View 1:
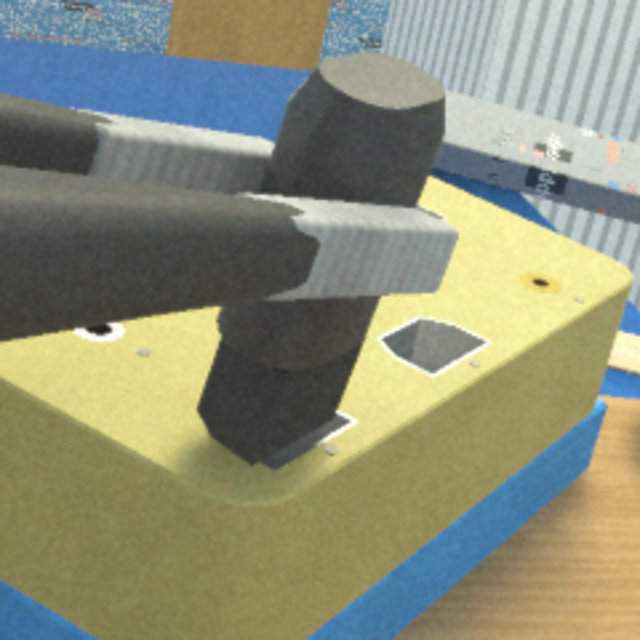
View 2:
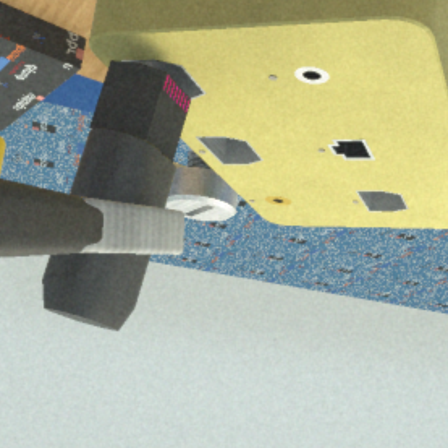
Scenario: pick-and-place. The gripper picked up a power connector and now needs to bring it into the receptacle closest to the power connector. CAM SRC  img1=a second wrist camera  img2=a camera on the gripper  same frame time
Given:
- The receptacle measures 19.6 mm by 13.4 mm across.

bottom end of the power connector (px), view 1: (260, 419)
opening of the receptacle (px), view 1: (281, 425)
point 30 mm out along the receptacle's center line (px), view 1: (316, 252)
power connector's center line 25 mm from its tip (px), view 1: (309, 283)
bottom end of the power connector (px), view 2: (155, 82)
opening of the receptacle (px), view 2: (167, 80)
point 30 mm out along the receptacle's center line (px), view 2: (149, 197)
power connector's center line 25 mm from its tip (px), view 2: (124, 181)
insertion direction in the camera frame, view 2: [0.11, -0.97, 0.22]
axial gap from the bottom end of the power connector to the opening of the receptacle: 3 mm
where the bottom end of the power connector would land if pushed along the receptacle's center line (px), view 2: (157, 69)
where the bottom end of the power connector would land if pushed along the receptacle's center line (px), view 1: (256, 438)

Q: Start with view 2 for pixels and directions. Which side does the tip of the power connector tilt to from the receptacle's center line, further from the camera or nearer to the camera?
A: nearer

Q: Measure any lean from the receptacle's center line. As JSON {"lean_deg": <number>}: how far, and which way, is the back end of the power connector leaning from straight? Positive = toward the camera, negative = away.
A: {"lean_deg": -4}

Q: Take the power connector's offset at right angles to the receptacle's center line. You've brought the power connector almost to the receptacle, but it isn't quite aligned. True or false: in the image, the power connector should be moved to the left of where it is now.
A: False

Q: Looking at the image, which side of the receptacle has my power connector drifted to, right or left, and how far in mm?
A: Left, 3 mm

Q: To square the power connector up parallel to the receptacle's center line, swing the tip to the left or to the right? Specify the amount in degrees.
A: 7° left

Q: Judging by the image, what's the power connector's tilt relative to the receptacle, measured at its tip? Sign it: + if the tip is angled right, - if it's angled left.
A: 7°

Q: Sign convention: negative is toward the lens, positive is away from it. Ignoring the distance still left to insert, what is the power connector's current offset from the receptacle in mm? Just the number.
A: -5

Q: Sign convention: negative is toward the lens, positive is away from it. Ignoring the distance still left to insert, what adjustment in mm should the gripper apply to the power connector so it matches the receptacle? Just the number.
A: 5

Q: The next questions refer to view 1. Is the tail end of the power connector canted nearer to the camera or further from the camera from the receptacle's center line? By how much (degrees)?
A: 5° nearer

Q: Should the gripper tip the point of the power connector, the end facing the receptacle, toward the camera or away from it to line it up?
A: Toward the camera

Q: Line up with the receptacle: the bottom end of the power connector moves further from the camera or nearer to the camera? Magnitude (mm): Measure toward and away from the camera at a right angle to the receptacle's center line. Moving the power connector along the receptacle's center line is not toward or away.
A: 5 mm further

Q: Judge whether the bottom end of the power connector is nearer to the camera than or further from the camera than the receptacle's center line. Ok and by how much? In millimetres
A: 5 mm nearer
